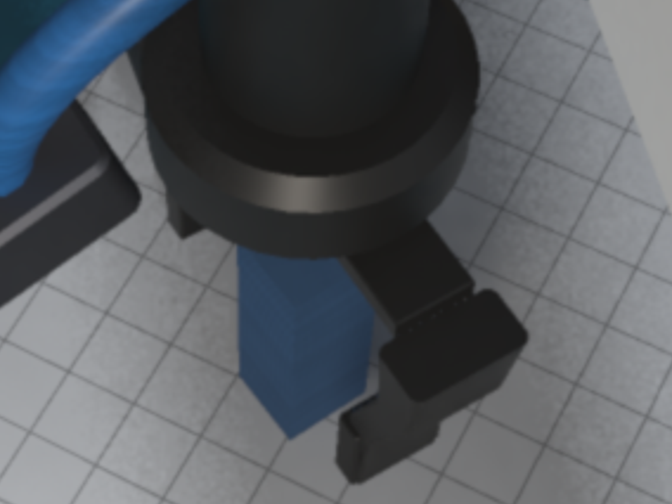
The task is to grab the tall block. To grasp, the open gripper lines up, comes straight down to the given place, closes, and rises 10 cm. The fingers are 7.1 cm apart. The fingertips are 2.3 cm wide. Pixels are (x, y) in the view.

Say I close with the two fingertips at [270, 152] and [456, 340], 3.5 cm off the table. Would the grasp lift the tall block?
No
